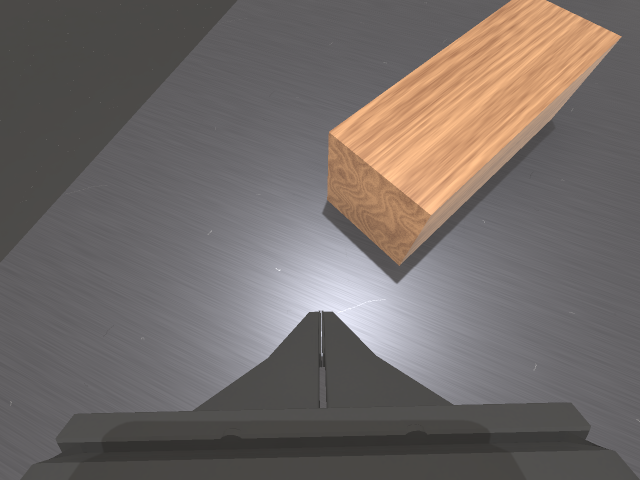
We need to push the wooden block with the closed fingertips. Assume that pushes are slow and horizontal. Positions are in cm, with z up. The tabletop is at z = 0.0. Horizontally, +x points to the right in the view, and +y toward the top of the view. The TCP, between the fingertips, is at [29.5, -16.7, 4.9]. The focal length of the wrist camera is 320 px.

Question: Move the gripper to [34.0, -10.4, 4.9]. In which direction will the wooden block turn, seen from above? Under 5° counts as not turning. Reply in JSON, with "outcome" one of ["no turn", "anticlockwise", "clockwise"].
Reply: {"outcome": "no turn"}
